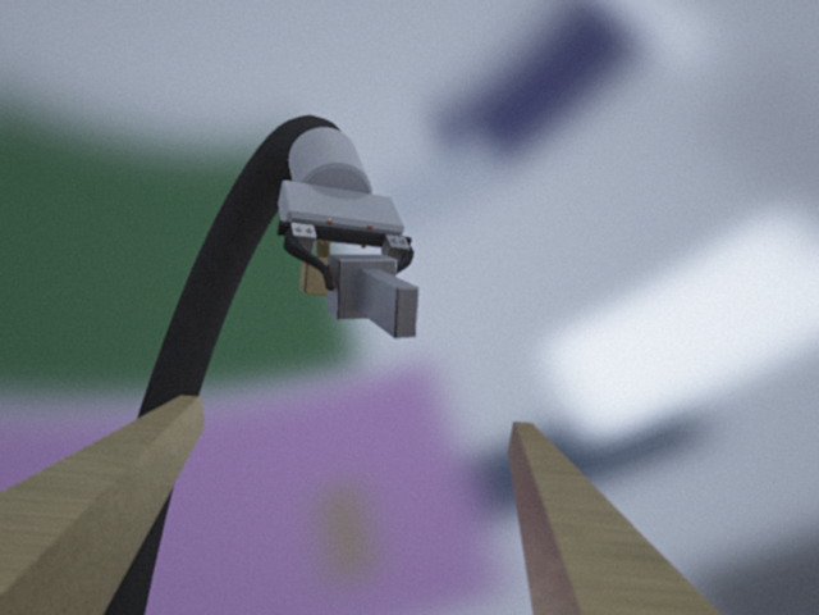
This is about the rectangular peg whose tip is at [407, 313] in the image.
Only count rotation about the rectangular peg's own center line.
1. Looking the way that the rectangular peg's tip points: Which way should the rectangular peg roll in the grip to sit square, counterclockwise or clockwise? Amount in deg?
counterclockwise, 6°
